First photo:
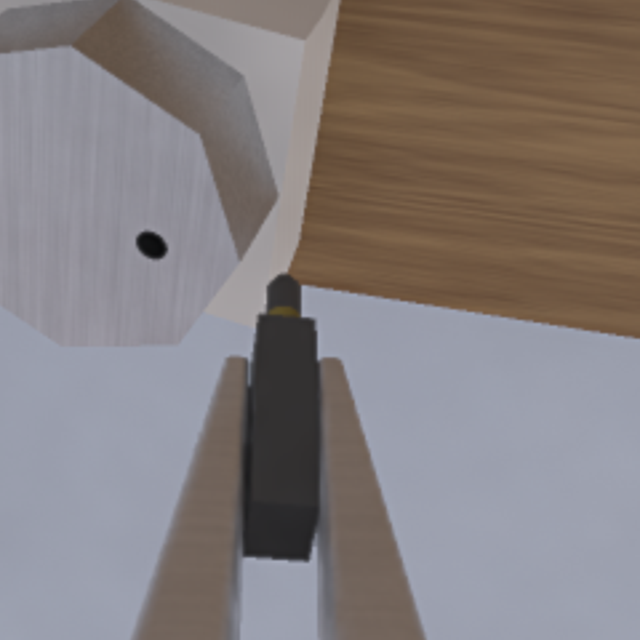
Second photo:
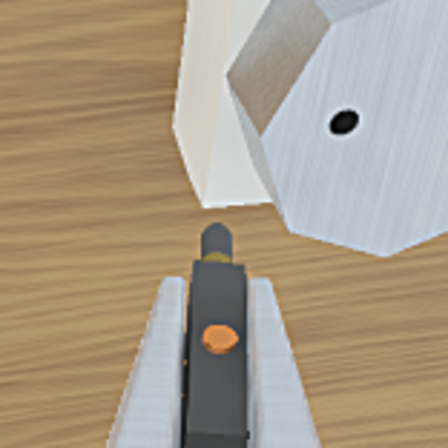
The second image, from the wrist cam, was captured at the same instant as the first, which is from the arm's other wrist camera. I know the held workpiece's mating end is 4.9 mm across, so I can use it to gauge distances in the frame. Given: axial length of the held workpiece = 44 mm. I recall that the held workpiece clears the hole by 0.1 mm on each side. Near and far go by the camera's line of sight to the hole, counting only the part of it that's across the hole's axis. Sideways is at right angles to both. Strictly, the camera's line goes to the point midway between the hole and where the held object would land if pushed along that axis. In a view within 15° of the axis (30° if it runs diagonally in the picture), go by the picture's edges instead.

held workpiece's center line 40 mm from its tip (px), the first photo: (280, 502)
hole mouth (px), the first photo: (151, 245)

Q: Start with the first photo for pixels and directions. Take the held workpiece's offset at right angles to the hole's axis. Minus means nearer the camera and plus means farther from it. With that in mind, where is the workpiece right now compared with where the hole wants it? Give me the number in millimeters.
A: -18.2 mm
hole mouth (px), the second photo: (344, 122)
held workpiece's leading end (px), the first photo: (284, 281)
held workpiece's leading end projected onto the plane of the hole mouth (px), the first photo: (308, 235)
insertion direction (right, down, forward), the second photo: [-0.30, -0.55, 0.78]

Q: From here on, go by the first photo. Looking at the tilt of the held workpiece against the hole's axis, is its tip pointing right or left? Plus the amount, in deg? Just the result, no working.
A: left, 16°

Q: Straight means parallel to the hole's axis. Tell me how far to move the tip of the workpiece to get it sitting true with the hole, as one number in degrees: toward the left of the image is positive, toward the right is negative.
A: -16°
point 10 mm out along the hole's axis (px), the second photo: (368, 157)
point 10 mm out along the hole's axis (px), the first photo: (125, 282)
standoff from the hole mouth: 11.6 mm
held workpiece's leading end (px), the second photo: (217, 229)
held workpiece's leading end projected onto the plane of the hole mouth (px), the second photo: (196, 185)

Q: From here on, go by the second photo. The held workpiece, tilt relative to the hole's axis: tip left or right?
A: right

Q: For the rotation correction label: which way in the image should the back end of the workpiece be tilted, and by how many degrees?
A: Right, 15°

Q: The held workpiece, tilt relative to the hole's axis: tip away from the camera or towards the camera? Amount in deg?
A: away, 9°
